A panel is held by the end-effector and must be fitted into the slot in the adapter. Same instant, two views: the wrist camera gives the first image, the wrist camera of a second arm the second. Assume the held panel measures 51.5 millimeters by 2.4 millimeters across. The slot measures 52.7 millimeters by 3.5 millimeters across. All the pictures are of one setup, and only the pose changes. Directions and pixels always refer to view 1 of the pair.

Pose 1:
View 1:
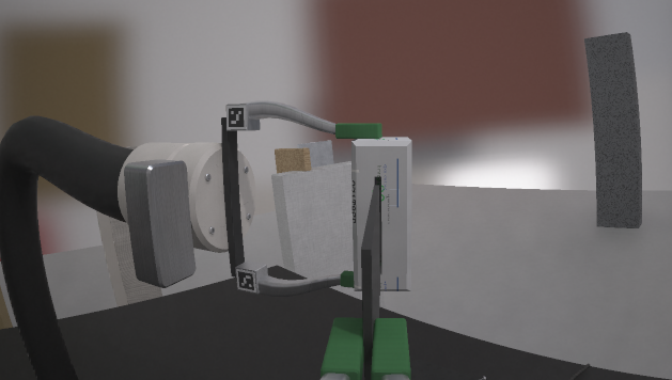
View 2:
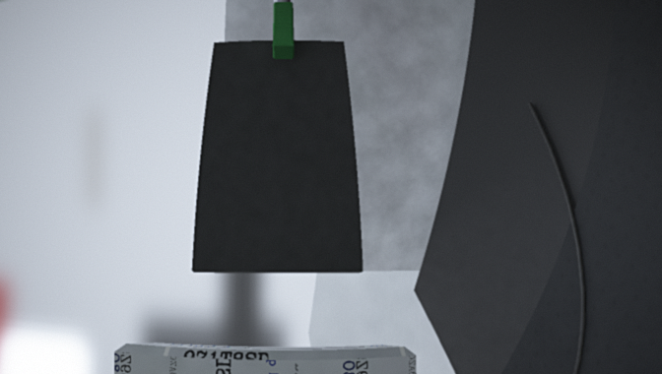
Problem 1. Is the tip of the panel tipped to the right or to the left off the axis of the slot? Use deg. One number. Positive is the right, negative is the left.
0

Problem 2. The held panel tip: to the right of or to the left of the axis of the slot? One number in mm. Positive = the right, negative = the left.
0.0
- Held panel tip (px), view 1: (377, 240)
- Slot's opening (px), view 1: (378, 227)
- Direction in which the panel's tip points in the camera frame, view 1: [-0.01, -0.02, 1.00]

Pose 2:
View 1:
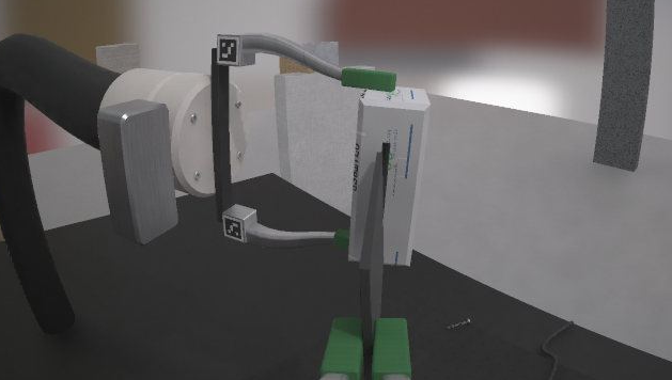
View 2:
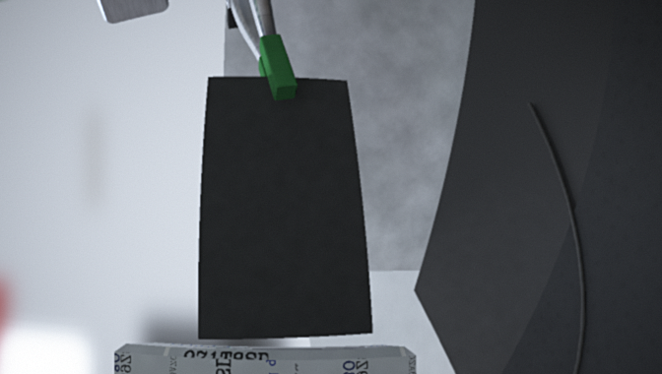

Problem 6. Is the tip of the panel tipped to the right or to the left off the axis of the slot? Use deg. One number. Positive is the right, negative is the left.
0

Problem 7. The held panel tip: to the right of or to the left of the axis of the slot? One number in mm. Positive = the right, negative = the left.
-0.1
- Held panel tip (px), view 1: (380, 207)
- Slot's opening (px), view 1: (381, 198)
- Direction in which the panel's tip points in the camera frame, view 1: [0.01, -0.22, 0.98]
